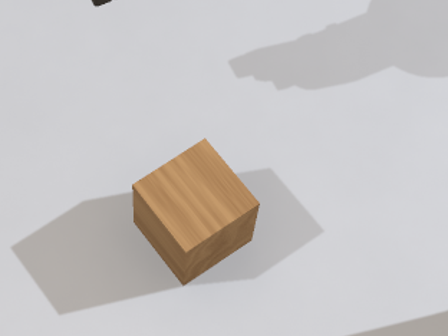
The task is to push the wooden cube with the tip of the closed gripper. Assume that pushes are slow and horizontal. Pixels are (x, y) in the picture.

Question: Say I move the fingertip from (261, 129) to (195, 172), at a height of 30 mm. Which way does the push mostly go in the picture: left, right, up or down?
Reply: left

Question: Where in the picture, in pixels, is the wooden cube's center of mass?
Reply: (194, 213)

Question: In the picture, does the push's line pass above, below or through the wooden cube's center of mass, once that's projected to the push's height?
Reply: Above it

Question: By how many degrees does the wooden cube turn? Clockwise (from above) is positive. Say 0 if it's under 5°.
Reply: -35
